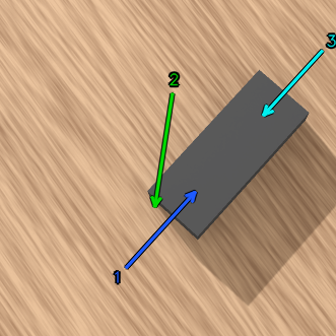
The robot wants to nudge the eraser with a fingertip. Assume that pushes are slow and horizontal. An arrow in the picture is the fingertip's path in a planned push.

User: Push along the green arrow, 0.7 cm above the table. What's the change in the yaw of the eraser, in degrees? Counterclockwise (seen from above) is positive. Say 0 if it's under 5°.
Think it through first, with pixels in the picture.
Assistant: The push goes from [172, 94] to [155, 205].
In the picture, it goes mostly down.
The center of mass is at [228, 154].
The push's line passes left of the center of mass.
Pushing down, left of the center of mass, turns it counterclockwise.
Answer: 17
